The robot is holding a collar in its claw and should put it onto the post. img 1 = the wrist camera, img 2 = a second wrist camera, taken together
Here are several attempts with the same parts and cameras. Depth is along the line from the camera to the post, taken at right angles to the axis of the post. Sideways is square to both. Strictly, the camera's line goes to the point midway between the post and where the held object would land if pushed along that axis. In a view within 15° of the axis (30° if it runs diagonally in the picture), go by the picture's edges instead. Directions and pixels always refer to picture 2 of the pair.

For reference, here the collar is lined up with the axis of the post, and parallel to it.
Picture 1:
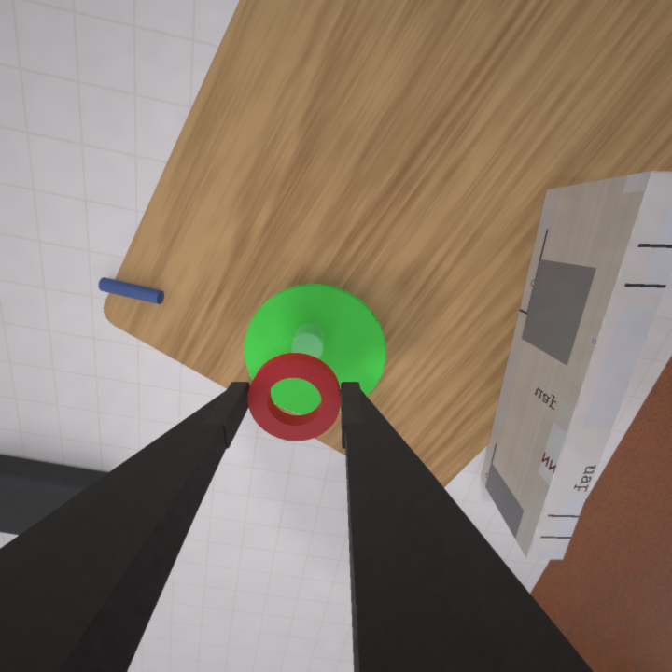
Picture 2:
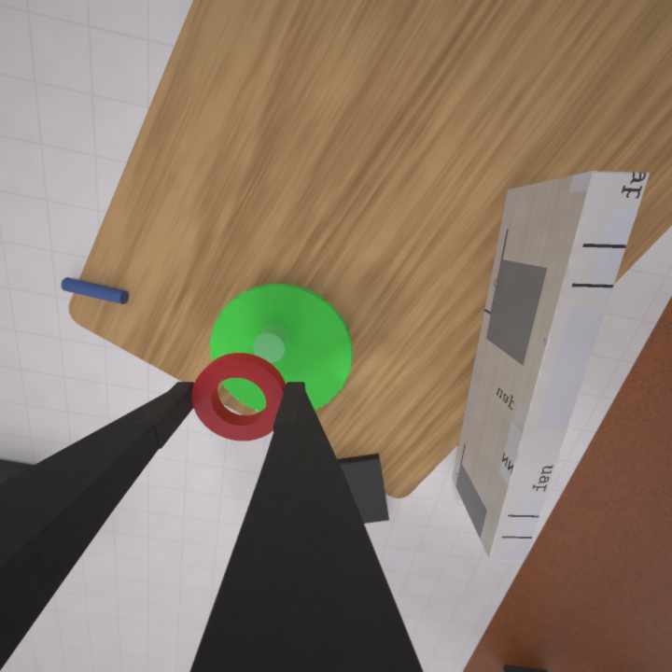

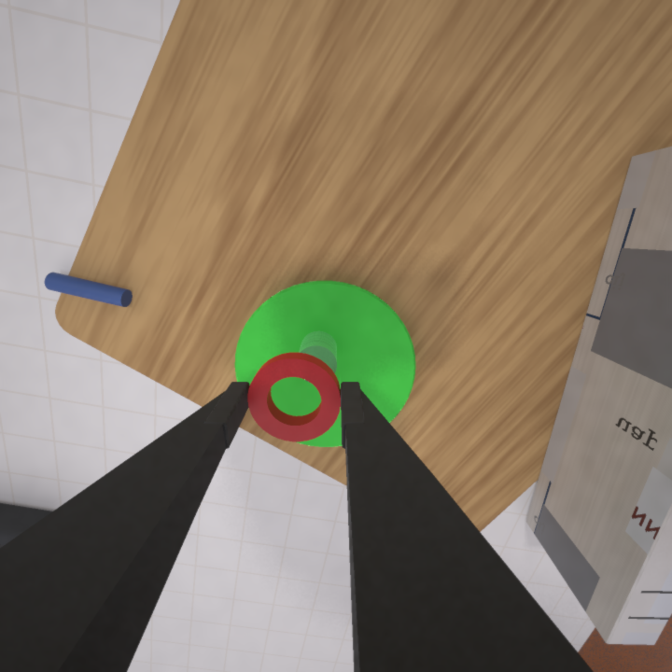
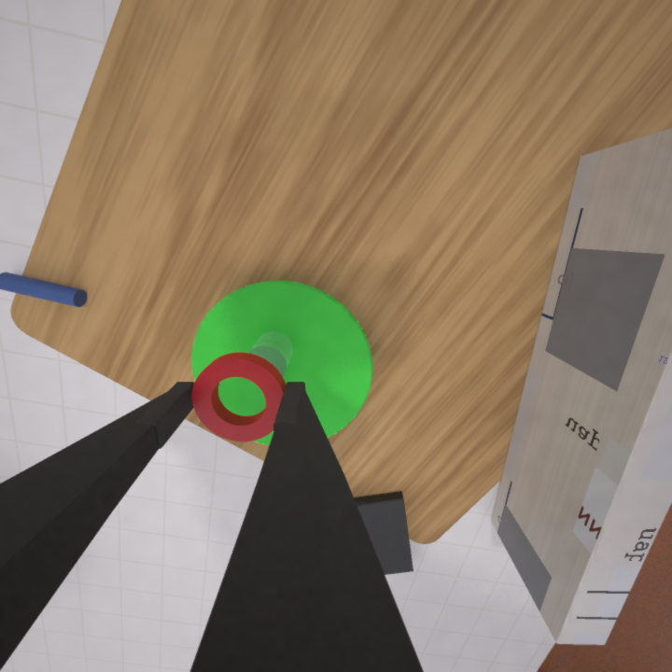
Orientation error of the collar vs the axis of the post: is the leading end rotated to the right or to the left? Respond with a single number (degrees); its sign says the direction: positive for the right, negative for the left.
1

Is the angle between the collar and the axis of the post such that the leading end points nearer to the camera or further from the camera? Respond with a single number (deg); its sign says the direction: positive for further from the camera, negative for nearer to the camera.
0

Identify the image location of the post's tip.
[265, 365]

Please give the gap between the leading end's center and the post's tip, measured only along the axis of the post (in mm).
8.2 mm

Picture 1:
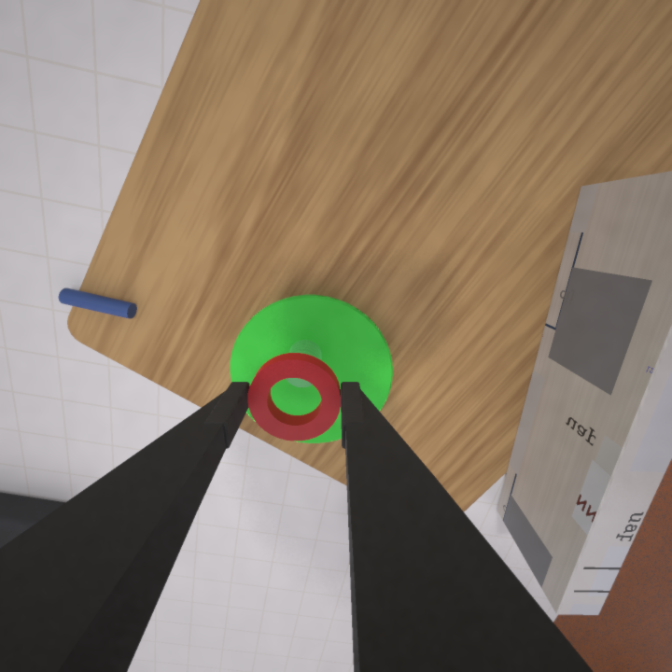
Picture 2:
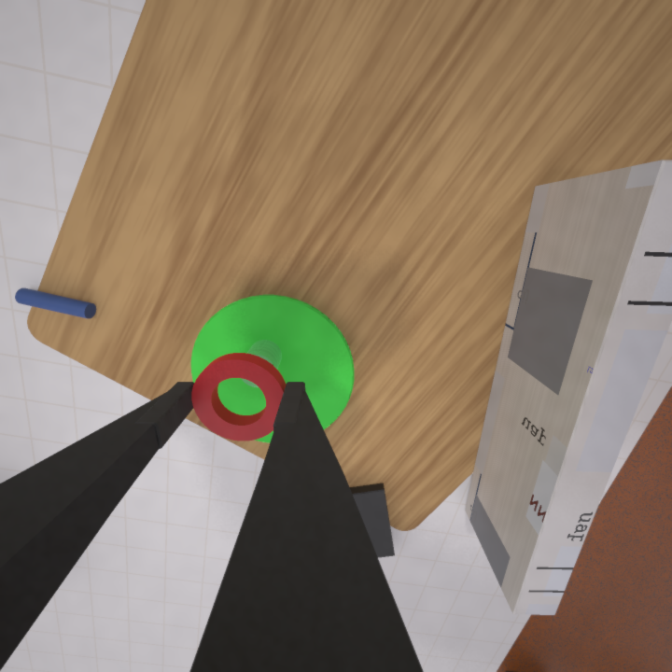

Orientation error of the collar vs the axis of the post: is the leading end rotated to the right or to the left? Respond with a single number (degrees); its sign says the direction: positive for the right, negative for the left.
0

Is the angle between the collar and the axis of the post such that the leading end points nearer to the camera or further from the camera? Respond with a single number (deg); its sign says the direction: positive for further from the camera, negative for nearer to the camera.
0

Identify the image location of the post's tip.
[256, 371]

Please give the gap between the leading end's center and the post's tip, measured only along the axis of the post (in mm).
22.6 mm
